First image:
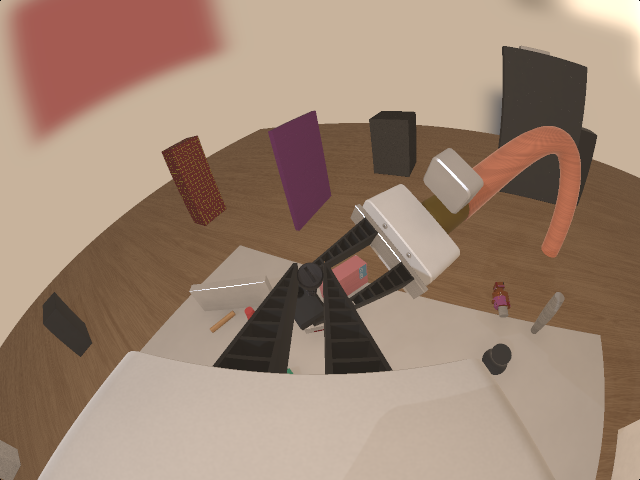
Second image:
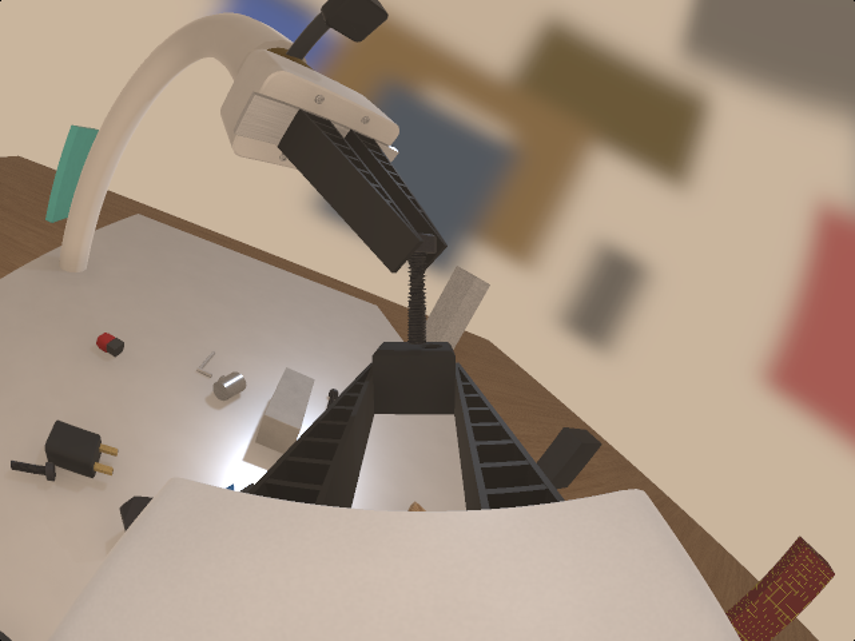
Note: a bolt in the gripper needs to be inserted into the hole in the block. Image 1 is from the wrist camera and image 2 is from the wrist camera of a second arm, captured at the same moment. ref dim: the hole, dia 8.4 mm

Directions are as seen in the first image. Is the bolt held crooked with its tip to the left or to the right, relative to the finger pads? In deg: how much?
left, 1 degree
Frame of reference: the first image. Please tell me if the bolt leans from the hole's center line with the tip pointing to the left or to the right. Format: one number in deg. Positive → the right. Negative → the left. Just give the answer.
-1
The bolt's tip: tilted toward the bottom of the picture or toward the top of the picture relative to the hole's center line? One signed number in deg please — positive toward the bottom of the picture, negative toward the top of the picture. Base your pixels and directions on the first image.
1
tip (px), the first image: (311, 291)
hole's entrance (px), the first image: (298, 291)
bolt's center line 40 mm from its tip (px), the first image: (310, 276)
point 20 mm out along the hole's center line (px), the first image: (295, 285)
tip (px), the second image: (417, 342)
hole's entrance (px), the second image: (430, 346)
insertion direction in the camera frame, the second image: [0.00, 0.99, 0.11]
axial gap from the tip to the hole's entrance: 2.9 mm
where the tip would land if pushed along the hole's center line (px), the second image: (417, 349)
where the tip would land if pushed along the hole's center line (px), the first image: (311, 292)
